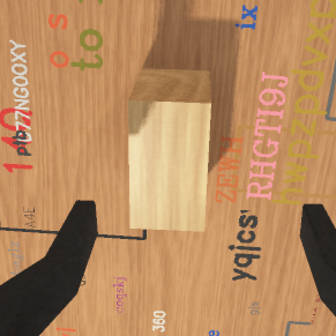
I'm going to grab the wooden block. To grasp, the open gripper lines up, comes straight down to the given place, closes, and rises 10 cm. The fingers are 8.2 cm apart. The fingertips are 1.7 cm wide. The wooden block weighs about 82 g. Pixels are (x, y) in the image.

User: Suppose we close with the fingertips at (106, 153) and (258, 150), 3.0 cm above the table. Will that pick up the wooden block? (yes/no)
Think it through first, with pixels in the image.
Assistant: Way in: clear.
The fingers overlap it by 1.8 cm from their tips.
Width at the pads: 3.9 cm
Once gripped, the pads press on it head-on.
Weight: about 82 g
Center of mass: (171, 145), 0.1 cm horizontally from the middle of where it's gripped
The pads can hold that.
Answer: yes
